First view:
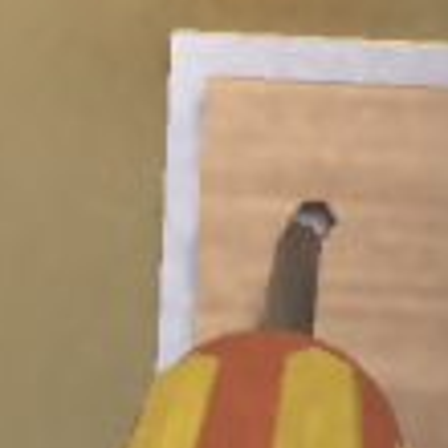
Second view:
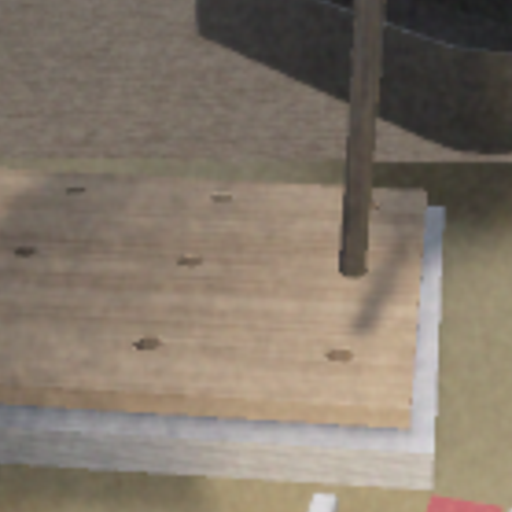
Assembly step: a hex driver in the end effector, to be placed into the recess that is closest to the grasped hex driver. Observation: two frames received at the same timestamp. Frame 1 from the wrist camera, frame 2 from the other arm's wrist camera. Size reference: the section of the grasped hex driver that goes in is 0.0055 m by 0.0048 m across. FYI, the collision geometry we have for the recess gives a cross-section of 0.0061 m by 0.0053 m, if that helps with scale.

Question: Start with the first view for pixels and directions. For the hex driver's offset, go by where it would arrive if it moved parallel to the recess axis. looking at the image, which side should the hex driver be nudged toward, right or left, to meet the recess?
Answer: right

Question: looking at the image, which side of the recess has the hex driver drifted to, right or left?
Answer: left

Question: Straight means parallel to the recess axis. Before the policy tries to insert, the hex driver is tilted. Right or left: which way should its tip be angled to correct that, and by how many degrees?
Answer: Left, 2 degrees

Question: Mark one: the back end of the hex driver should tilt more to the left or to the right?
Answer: right

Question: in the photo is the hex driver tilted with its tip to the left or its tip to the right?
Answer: right

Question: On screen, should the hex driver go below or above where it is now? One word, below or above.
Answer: below

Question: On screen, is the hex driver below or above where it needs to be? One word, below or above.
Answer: above
